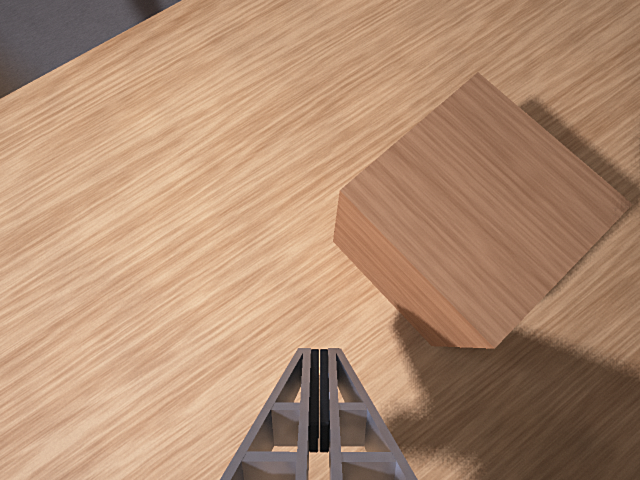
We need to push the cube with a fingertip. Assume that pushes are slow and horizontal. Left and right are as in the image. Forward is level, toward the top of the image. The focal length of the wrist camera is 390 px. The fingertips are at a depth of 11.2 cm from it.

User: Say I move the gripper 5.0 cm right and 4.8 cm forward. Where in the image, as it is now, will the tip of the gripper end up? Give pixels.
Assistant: (477, 203)

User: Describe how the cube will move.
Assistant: It slides along with almost no turn.
